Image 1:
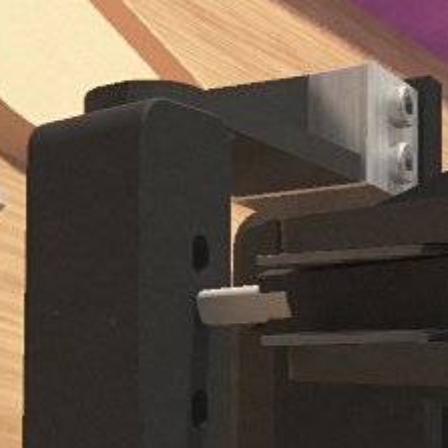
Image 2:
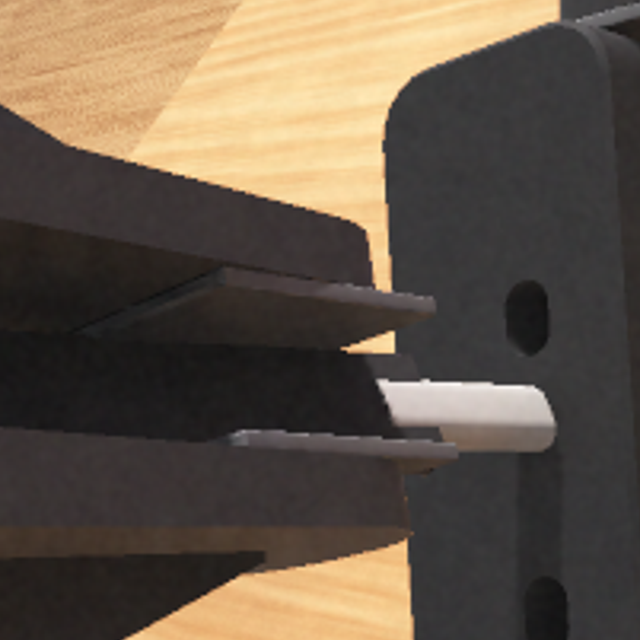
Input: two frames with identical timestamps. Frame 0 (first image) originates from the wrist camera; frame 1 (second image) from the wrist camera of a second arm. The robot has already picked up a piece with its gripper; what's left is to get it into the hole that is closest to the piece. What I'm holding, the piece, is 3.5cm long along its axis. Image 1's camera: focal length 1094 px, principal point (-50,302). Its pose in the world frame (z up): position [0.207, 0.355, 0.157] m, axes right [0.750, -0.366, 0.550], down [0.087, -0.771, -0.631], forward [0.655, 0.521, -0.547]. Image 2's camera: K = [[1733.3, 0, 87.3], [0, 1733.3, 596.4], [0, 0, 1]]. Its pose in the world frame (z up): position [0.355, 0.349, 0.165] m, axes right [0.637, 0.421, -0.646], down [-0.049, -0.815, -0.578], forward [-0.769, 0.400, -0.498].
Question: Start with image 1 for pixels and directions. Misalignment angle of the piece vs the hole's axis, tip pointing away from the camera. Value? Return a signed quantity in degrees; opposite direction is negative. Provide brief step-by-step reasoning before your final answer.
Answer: If it were straight, the piece would be seen about 55° from end-on
It's seen about 47° from end-on
Its rear end leans 55 - 47 = 8° toward the camera, so its tip points away from the camera
Final answer: 8

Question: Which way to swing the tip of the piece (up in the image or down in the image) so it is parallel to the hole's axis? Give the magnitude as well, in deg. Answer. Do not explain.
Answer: up, 1 deg

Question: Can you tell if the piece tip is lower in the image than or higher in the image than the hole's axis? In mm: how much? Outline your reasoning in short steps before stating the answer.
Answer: Tip at (205,307), hole at (200,254)
Gap along the axis ≈ 0.3 mm
Pushed straight in, it lands at (202,307)
Its miss has a component of 53.4 px down in the image
Scale that way ≈ 9.73 px/mm
Offset = 53.4 / 9.73 = 5.5 mm
Final answer: lower, 5.5 mm

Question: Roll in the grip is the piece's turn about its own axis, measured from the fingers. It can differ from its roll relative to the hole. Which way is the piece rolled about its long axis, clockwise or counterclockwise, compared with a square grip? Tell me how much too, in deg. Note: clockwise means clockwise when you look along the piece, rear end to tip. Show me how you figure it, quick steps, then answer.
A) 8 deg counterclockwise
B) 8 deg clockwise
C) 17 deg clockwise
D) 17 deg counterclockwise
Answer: Across its tip, its midline runs from (200,291) to (210,324)
Square in the fingers, that would run from (204,290) to (206,325)
So it's rolled about 17° counterclockwise
Final answer: D

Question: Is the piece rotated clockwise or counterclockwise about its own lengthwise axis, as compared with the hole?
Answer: counterclockwise
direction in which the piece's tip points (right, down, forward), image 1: [-0.55, 0.06, 0.83]
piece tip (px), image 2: (536,419)
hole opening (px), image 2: (527,318)
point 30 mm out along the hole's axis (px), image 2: (96,259)
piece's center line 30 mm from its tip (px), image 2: (47,401)
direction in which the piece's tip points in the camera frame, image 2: [0.85, -0.03, 0.52]
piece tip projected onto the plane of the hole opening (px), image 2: (540,419)
